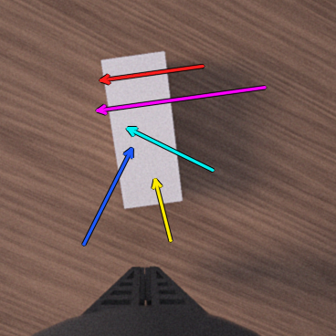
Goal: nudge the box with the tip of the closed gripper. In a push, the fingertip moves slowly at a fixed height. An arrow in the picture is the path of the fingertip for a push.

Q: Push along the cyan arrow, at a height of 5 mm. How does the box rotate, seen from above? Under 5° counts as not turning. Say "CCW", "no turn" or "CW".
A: CW
